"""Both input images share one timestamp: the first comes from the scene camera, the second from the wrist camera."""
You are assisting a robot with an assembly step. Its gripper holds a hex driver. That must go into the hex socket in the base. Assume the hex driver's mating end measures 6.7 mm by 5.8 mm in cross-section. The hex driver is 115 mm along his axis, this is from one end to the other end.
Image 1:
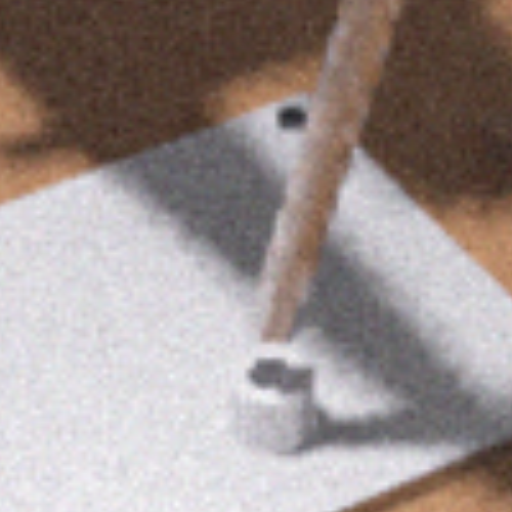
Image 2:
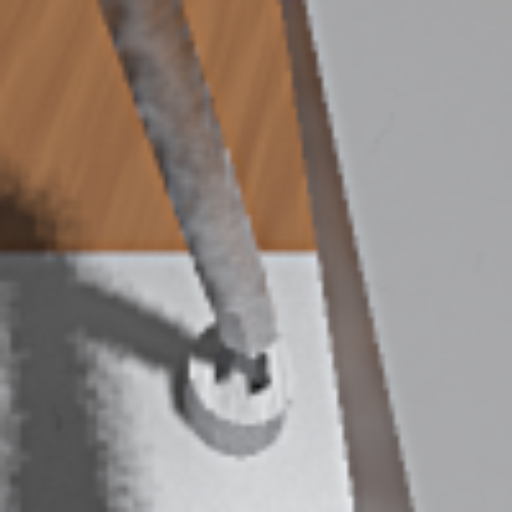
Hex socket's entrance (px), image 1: (270, 374)
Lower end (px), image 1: (270, 332)
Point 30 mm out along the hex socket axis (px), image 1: (266, 199)
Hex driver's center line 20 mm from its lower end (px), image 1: (308, 210)
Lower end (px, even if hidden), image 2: (250, 329)
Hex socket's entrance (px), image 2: (242, 369)
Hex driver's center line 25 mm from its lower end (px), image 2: (207, 200)
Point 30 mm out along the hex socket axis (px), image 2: (271, 232)
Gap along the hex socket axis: 8.1 mm
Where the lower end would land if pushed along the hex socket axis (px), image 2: (243, 362)
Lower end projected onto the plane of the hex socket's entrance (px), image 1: (271, 377)

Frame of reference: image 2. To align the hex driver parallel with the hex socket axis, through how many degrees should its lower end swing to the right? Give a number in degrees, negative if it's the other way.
-15

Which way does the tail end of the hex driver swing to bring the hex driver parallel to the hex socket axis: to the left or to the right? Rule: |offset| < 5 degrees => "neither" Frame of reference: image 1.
Left

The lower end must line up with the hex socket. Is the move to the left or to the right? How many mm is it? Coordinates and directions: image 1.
0.2 mm left
